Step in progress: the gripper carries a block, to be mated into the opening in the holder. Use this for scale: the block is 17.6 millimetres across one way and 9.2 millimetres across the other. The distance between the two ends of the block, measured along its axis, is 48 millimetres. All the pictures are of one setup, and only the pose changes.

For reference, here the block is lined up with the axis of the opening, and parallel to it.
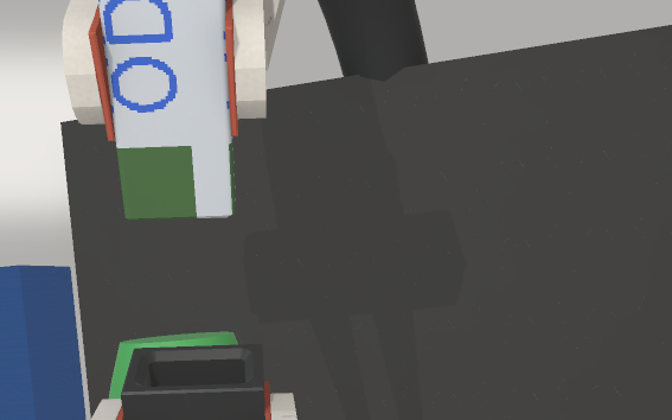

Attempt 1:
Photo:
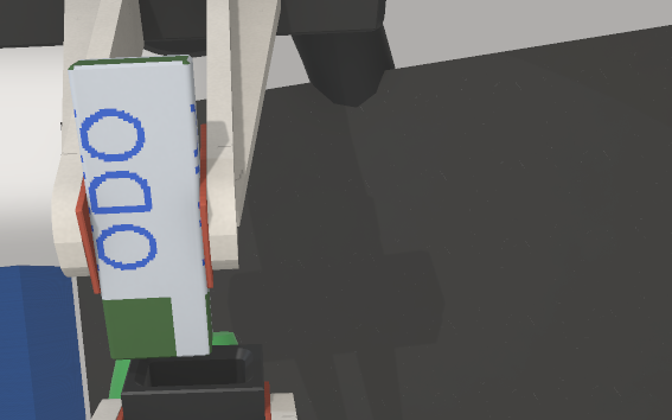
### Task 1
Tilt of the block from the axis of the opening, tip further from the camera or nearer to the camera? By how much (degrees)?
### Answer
1° nearer
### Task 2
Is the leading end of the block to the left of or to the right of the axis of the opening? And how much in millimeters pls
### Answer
5.4 mm left
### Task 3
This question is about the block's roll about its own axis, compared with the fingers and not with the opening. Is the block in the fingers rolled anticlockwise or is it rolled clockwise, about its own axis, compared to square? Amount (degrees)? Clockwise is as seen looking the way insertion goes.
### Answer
0°
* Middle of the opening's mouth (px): [195, 366]
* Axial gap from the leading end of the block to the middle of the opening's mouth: 5.5 mm

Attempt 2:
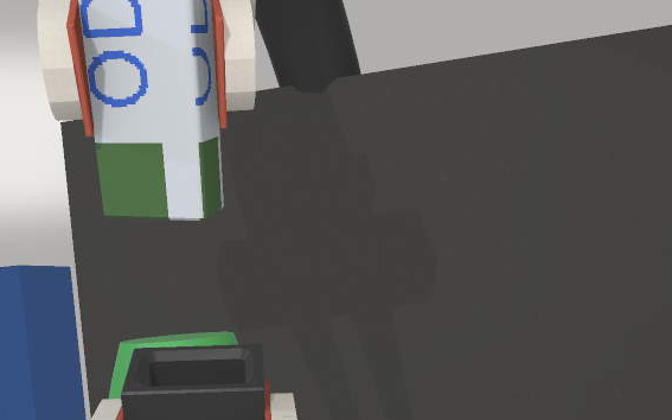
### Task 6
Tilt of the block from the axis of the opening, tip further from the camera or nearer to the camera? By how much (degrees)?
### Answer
5° nearer
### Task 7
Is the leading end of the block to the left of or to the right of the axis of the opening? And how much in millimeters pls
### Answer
2.9 mm left
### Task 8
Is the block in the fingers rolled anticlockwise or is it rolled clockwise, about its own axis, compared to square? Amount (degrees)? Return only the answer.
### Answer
23° clockwise
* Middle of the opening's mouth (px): [195, 366]
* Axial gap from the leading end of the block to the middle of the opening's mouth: 30.4 mm

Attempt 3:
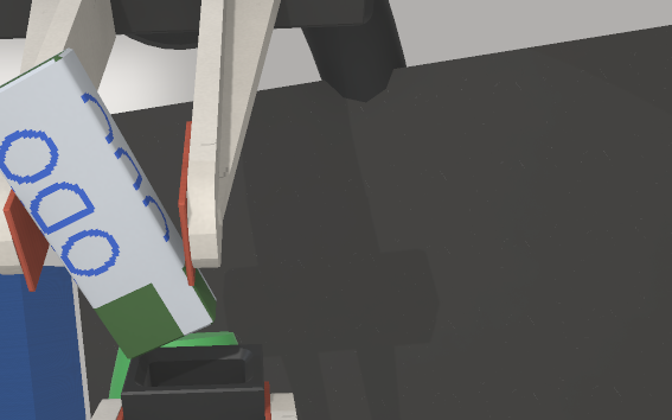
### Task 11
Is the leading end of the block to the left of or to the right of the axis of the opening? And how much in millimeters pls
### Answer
3.3 mm left
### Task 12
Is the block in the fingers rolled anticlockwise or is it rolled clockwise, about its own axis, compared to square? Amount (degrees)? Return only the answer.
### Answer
1° anticlockwise
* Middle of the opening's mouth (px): [195, 366]
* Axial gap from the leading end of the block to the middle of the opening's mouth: 7.8 mm

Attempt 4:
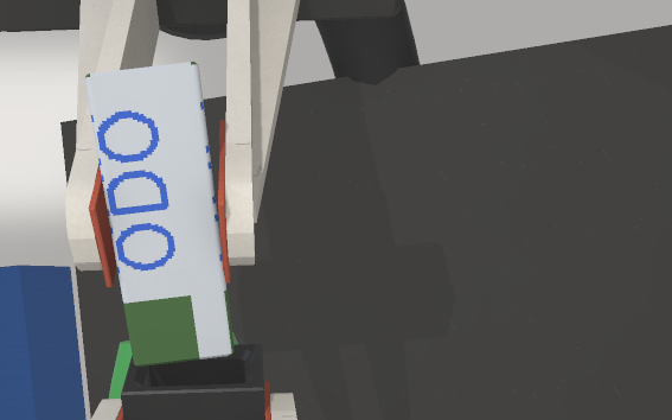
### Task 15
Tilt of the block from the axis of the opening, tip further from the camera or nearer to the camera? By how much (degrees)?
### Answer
11° nearer
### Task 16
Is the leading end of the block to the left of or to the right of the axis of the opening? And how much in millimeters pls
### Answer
1.6 mm left
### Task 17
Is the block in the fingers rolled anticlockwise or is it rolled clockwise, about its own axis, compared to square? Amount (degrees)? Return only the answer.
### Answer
3° anticlockwise
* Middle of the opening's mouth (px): [195, 366]
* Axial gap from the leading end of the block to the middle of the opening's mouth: 4.1 mm
